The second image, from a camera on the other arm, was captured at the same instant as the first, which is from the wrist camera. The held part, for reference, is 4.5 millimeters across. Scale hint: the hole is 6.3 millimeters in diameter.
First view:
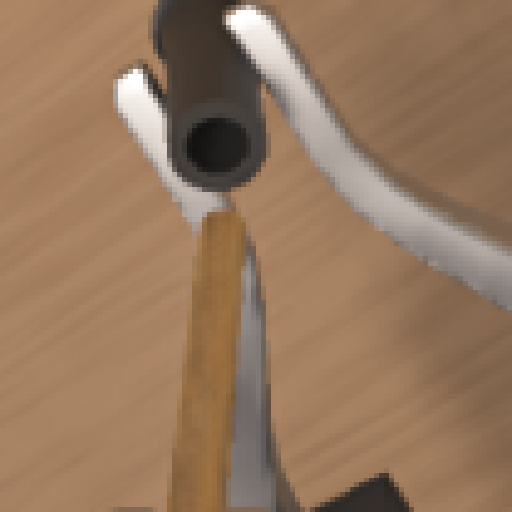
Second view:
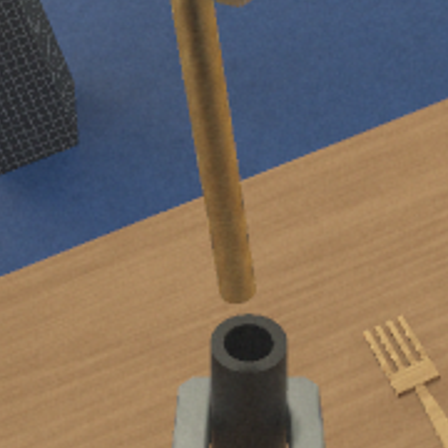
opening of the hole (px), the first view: (217, 147)
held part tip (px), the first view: (223, 228)
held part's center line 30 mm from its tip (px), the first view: (201, 466)
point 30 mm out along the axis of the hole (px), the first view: (232, 331)
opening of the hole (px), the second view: (248, 342)
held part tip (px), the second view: (238, 290)
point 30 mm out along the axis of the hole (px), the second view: (248, 139)
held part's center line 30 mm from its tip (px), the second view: (203, 72)
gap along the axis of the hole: 10 mm
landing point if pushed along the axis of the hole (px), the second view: (238, 356)
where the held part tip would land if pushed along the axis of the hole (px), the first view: (218, 172)
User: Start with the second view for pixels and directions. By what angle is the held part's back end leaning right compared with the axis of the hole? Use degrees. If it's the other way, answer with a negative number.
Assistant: -7
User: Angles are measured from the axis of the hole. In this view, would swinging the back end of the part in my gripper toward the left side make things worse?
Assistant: Yes
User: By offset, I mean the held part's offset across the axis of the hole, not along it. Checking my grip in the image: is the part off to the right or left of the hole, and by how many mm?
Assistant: Left, 1 mm
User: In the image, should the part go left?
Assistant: No
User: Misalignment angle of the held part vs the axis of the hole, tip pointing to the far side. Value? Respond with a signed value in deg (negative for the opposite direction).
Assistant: 0
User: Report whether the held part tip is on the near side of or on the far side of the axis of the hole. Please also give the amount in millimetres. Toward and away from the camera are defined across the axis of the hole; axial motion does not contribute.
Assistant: near side, 2 mm
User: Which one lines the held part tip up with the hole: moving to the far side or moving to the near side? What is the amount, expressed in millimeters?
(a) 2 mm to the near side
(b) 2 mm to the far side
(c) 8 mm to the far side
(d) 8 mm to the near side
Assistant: b
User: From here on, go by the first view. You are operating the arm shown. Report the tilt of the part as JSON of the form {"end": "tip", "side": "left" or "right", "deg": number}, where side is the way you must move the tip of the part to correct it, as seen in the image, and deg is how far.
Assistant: {"end": "tip", "side": "left", "deg": 6}
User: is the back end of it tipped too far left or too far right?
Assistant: left
